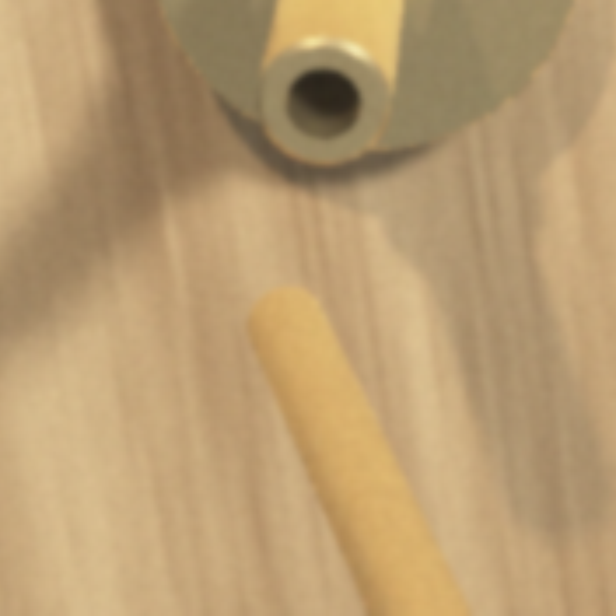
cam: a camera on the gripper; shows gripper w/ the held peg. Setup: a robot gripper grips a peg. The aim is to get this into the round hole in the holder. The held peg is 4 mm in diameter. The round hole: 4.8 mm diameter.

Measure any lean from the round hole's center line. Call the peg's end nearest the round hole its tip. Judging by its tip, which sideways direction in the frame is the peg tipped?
Left
